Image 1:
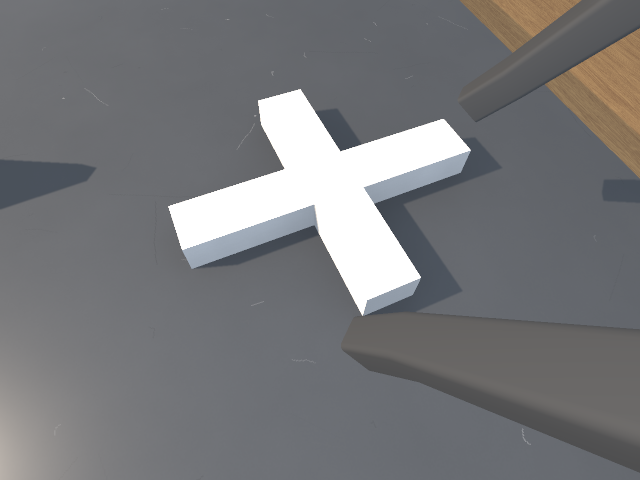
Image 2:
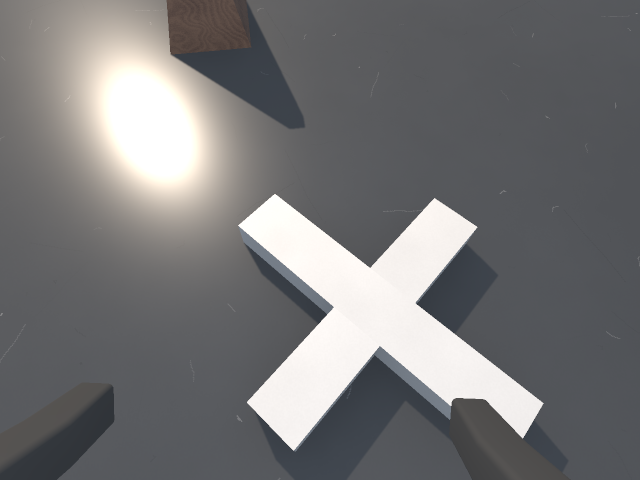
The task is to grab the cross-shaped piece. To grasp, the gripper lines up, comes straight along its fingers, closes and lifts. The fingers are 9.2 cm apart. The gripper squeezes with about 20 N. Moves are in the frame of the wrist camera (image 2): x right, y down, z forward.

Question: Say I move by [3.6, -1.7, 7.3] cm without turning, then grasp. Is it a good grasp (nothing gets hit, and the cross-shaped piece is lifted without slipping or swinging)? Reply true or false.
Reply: true

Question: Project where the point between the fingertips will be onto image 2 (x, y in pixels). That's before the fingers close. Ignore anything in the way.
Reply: [376, 306]

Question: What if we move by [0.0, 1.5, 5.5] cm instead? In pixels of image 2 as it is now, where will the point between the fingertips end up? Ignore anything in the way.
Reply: [294, 391]

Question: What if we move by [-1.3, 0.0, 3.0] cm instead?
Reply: [251, 373]

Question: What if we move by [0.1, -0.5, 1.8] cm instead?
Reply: [290, 372]

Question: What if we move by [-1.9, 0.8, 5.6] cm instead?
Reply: [247, 371]

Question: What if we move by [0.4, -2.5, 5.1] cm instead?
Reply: [303, 295]

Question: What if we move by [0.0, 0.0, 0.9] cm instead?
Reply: [284, 399]

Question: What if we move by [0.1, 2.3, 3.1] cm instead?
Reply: [293, 439]
